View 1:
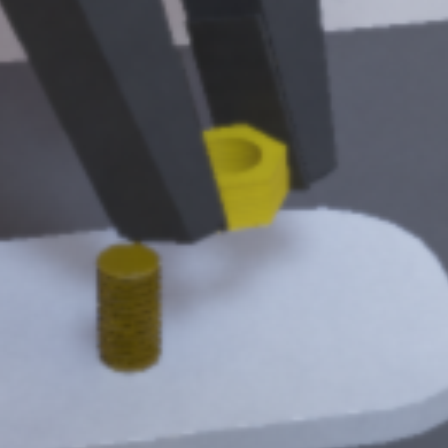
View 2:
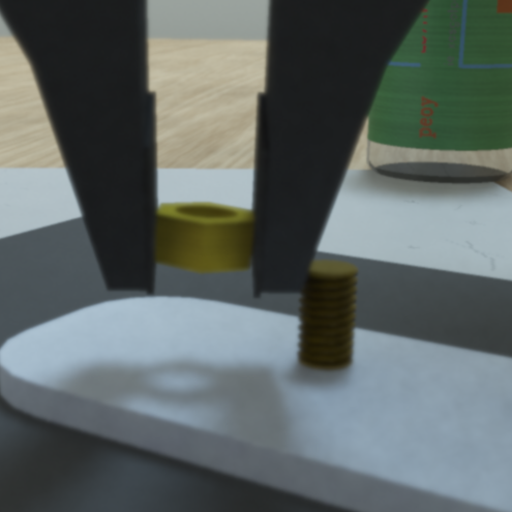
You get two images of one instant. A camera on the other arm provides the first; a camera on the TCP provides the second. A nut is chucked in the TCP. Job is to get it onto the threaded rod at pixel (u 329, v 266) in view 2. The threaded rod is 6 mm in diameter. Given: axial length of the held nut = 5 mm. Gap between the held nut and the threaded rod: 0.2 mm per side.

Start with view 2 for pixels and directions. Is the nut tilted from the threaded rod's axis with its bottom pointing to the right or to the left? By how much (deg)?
Left, 3 degrees

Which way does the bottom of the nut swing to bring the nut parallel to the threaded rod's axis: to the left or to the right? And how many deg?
Right, 3 degrees

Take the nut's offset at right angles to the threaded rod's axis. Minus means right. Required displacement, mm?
-12.8 mm

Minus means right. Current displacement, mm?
12.8 mm

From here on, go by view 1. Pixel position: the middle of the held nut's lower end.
(230, 202)

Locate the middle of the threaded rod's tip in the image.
(128, 258)

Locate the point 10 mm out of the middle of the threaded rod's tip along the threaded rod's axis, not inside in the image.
(127, 160)

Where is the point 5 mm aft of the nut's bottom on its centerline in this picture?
(228, 156)

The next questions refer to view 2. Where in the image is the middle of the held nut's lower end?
(202, 260)

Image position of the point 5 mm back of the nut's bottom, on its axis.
(206, 212)

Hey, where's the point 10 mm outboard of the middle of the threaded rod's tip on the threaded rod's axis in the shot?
(333, 169)

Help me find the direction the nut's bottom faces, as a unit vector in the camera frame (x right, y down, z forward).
[-0.07, 0.97, 0.24]

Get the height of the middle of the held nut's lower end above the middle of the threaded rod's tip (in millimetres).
0.4 mm

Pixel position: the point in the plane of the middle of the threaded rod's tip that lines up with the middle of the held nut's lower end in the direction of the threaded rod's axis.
(202, 264)

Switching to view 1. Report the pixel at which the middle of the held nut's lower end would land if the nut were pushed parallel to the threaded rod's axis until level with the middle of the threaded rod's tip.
(230, 206)

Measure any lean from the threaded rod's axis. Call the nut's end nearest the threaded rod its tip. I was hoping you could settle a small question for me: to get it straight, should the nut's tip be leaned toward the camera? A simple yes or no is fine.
Yes

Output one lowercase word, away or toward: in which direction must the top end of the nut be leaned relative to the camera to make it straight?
away

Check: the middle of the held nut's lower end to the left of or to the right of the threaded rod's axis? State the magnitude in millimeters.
Right, 9.3 mm

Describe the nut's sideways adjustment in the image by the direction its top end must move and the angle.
Right, 2°

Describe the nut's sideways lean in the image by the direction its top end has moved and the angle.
Left, 2°
